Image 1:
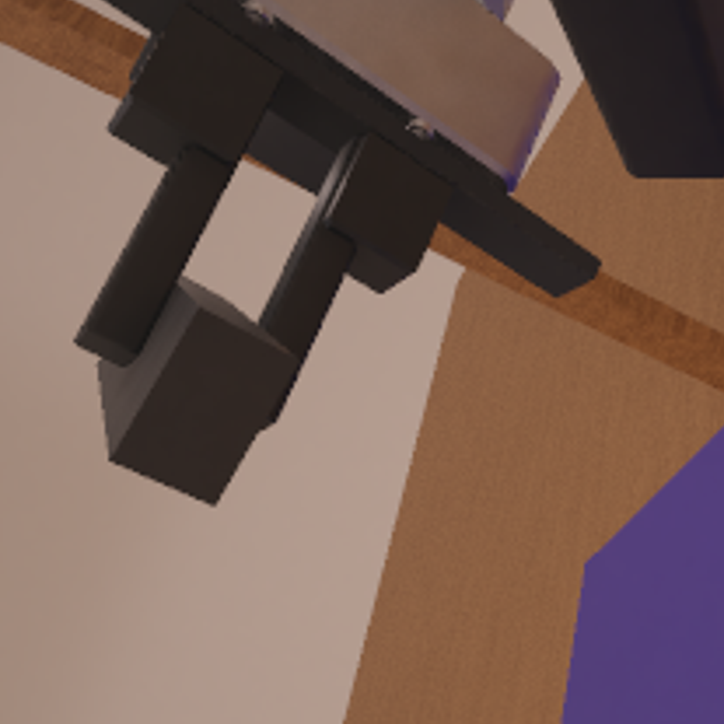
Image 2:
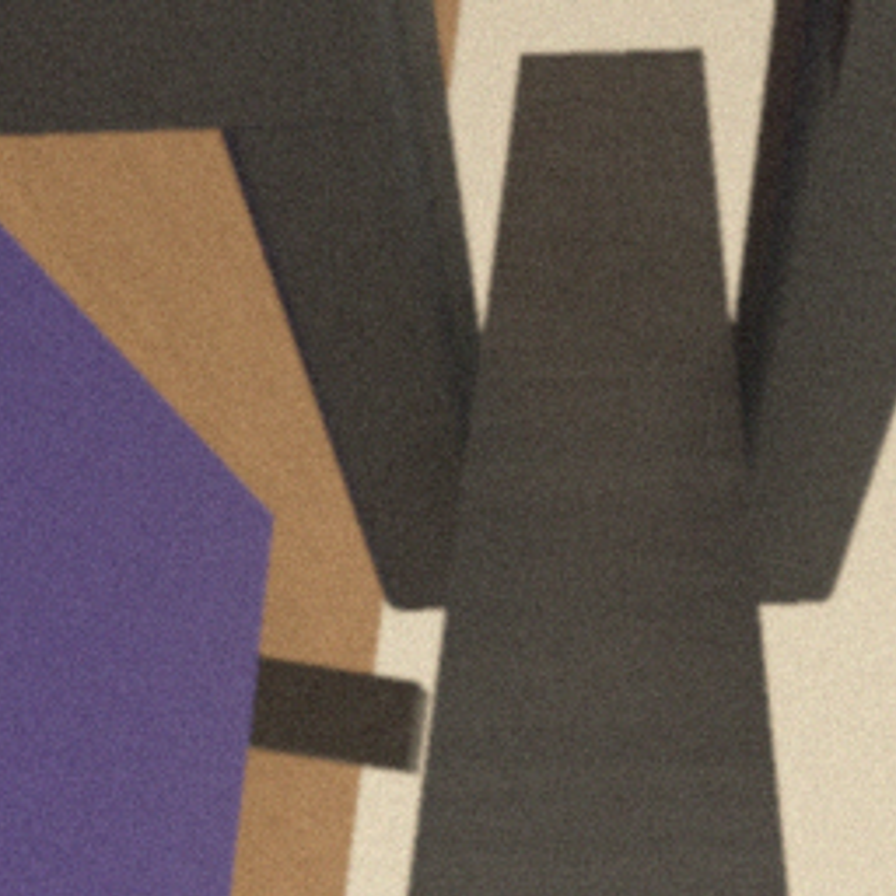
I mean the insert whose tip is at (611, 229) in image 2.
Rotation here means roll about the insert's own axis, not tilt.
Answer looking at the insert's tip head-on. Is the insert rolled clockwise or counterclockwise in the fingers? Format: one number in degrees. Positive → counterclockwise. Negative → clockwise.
0
